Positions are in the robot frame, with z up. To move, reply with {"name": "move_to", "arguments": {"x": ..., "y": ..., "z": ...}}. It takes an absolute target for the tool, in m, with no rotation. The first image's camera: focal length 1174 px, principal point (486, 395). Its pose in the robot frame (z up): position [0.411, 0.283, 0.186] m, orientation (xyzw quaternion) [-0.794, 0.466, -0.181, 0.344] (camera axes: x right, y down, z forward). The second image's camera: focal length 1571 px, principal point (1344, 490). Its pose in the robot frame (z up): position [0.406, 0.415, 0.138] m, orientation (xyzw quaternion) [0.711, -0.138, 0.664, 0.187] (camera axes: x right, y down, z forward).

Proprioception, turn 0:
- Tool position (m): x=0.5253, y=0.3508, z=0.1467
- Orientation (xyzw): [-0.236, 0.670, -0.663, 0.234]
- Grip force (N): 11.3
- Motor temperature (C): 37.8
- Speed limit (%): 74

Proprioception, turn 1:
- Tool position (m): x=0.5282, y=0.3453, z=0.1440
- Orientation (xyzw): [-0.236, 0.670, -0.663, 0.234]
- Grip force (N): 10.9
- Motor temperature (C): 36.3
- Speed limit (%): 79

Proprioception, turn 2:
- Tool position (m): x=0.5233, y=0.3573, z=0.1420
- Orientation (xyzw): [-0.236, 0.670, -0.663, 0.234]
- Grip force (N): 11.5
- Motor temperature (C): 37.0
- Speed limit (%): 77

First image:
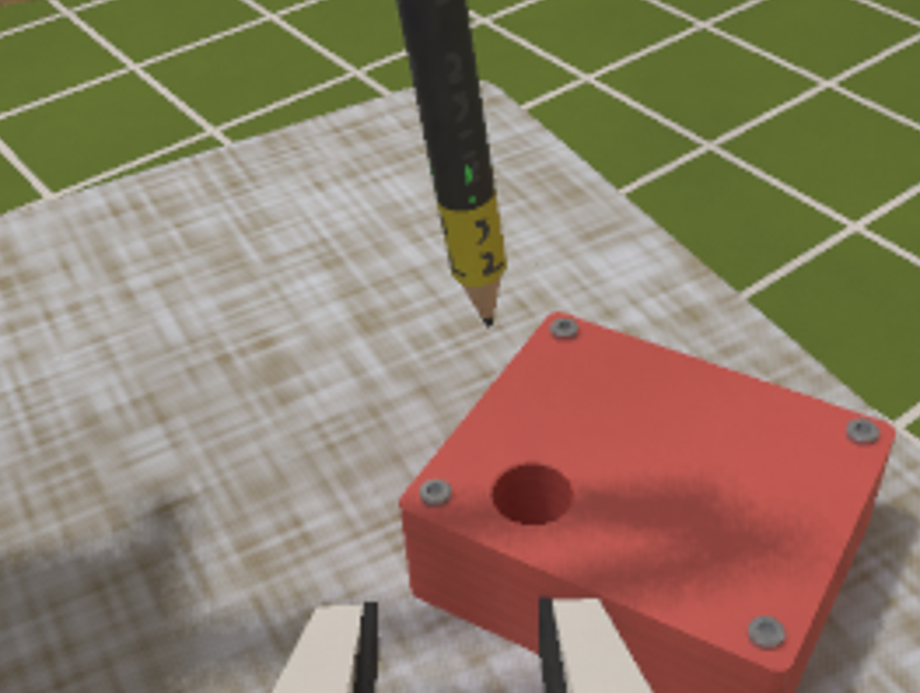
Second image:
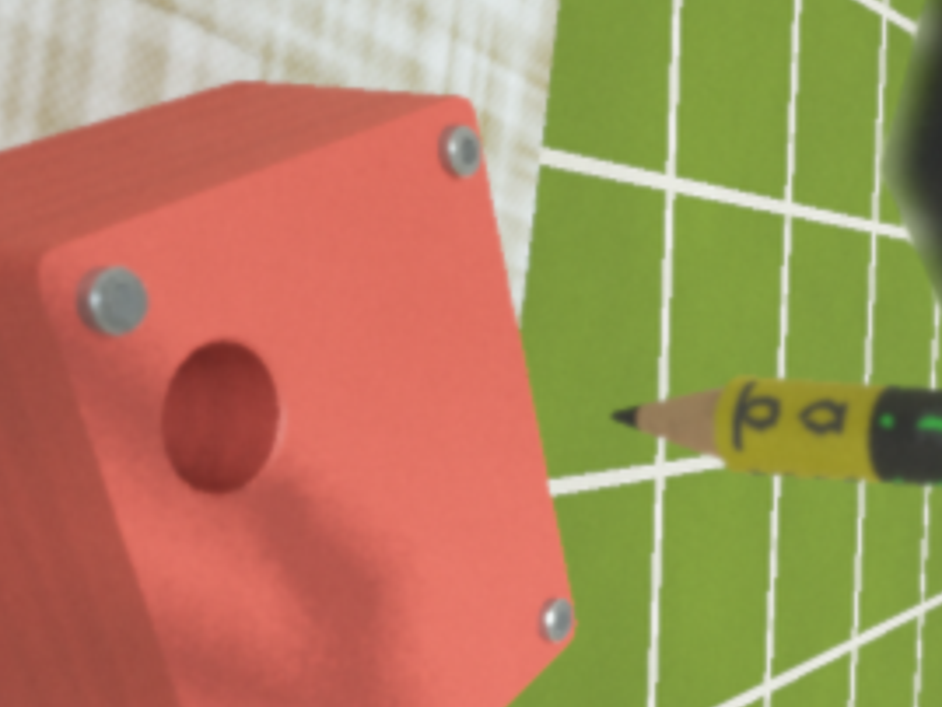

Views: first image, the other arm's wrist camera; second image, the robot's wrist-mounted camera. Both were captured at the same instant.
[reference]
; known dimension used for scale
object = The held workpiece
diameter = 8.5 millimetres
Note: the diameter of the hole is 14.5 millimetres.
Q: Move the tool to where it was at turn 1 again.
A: {"name": "move_to", "arguments": {"x": 0.5282, "y": 0.3453, "z": 0.1440}}
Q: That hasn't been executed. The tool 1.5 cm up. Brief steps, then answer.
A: Now at x=0.5233, y=0.3573, z=0.1420
Move by x=0.0000, y=0.0000, z=0.0150
x: 0.5233 + 0.0000 = 0.5233
y: 0.3573 + 0.0000 = 0.3573
z: 0.1420 + 0.0150 = 0.1570
Answer: {"name": "move_to", "arguments": {"x": 0.5233, "y": 0.3573, "z": 0.1570}}
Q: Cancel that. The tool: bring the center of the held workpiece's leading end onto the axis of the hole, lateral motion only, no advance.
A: {"name": "move_to", "arguments": {"x": 0.5270, "y": 0.3520, "z": 0.1420}}
